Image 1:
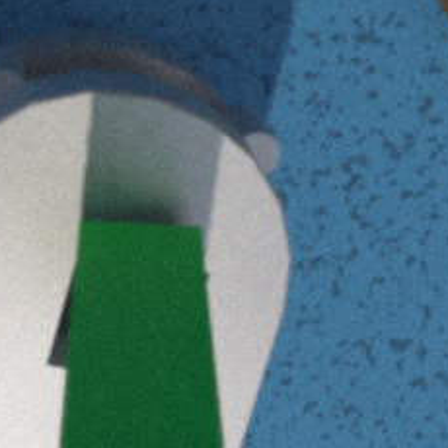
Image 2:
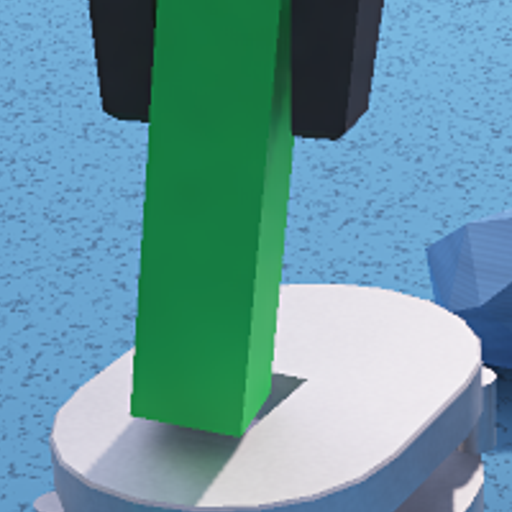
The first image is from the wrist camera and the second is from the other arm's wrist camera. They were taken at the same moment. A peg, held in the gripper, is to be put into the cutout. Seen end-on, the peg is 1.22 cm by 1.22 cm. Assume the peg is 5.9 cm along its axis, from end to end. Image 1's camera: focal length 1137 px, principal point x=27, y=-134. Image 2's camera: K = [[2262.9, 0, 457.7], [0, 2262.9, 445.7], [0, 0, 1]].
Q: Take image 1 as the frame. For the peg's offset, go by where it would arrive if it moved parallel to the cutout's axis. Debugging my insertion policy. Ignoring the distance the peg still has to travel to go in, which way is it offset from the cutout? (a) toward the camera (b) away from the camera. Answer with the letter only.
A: a
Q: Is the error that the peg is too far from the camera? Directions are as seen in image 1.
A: No
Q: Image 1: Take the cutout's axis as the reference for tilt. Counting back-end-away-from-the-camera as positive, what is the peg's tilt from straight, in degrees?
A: 2.6 degrees
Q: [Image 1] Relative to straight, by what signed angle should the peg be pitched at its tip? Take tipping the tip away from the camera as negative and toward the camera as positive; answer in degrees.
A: -2.6°
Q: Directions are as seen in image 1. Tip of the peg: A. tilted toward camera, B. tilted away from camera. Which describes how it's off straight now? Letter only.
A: A
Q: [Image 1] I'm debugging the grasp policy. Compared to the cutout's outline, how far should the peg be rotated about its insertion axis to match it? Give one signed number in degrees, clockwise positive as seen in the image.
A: 14.7°
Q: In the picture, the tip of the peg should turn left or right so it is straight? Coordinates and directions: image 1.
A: left
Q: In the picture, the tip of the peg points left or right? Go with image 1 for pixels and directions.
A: right
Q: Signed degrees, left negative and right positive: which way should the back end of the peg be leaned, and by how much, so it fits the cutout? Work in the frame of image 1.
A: +8.1°
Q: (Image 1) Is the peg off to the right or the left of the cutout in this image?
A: The right
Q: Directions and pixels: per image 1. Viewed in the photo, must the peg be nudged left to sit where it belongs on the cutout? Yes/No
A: Yes
